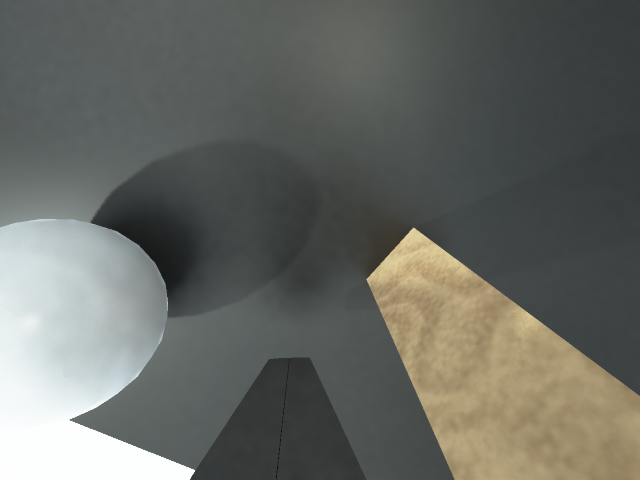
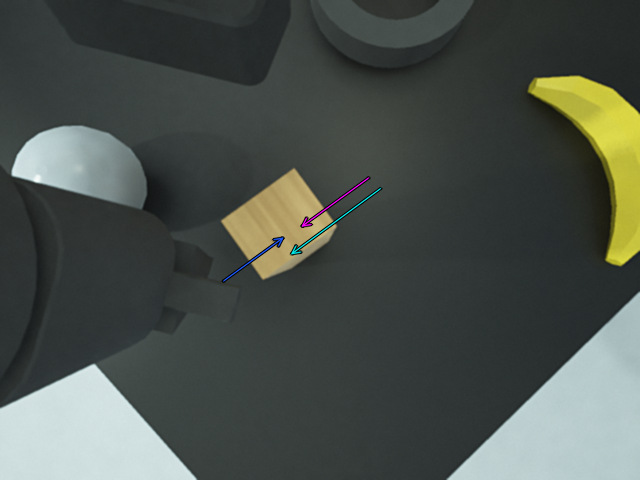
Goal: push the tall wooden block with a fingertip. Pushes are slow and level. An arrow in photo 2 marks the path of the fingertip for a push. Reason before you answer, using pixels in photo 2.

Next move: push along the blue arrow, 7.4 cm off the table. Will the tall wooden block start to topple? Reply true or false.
Center of mass: (292, 234)
Path: (223, 281) to (282, 238)
The push is 7.4 cm up, and the edge of the base is 1.6 cm past the center of mass.
Tipping takes table friction over about 0.2, and most tables have more.
Answer: true
